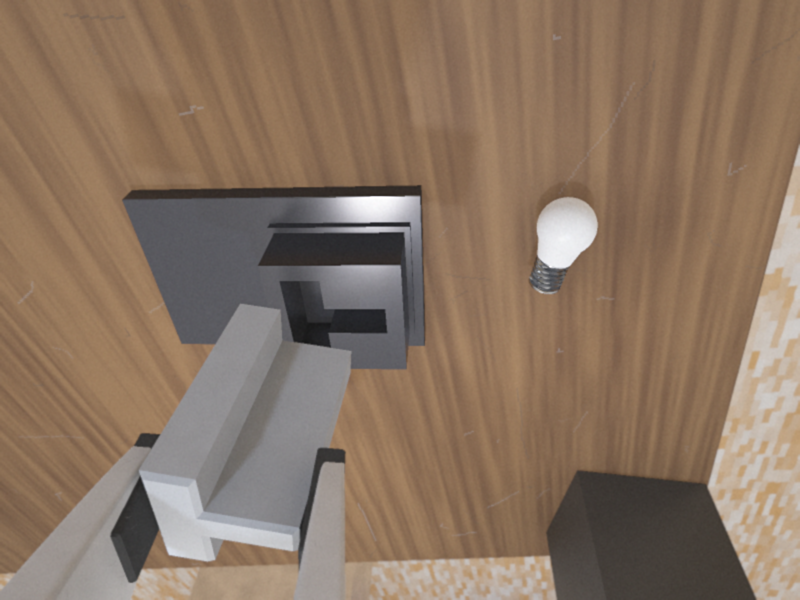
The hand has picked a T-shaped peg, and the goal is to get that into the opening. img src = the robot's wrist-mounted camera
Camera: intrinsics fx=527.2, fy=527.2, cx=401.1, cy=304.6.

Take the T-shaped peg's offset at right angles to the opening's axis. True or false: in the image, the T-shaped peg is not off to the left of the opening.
False
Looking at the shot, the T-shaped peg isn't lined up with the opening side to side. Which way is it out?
Left
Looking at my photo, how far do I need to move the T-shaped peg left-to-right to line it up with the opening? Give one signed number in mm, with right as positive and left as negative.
+9.1 mm
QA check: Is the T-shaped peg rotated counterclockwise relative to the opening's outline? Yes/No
No
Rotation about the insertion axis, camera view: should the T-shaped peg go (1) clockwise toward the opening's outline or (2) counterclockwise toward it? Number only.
2
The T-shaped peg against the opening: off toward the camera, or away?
toward the camera
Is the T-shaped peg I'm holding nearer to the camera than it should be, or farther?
It's nearer than it should be.
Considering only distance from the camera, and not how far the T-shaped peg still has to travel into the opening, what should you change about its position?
Move it farther from the camera
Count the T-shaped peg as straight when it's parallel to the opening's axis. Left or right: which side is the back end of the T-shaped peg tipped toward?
Left
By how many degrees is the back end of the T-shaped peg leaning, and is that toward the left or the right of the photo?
3.6°, toward the left.
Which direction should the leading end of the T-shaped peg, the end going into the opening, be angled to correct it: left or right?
left
